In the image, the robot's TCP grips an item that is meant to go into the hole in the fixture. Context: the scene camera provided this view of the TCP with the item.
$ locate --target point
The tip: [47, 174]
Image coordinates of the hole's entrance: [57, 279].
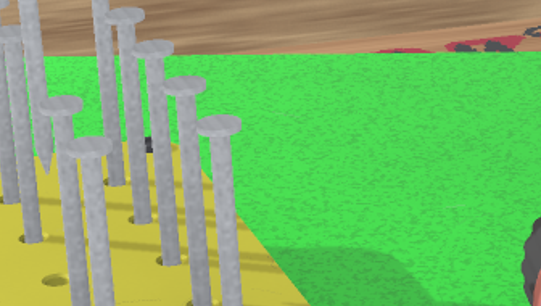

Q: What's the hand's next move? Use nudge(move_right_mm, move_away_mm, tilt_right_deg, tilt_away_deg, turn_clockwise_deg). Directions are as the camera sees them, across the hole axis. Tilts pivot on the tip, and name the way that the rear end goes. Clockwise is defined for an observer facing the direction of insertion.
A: nudge(-0.2, 0.2, 1, 0, 0)
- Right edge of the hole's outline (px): [70, 278]
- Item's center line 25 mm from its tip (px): [29, 20]
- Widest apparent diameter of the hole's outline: 26 px
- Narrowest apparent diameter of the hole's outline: 10 px
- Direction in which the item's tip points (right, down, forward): [0.10, 0.93, 0.36]
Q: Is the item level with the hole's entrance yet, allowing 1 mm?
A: No
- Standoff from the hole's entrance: 18.0 mm
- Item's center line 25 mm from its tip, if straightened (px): [31, 20]
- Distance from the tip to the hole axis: 0.3 mm
